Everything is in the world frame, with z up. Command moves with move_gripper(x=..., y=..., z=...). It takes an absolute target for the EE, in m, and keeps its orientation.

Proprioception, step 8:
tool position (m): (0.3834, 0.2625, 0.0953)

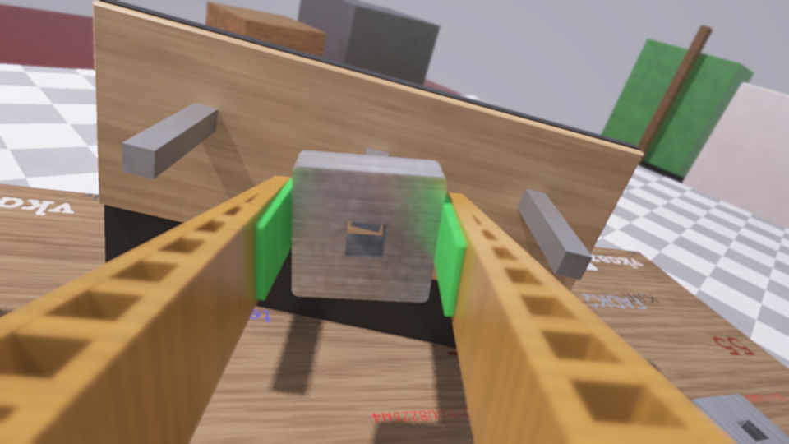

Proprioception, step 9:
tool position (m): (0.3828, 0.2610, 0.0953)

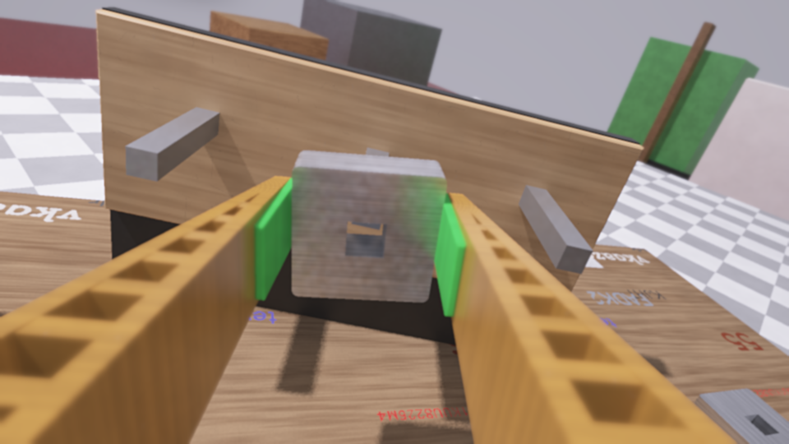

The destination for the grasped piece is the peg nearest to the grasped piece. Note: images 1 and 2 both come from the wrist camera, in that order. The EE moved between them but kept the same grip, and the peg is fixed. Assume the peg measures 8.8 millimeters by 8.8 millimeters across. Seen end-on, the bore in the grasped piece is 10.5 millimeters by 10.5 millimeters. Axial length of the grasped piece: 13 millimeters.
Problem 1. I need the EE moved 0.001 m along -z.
move_gripper(x=0.3828, y=0.2610, z=0.0943)
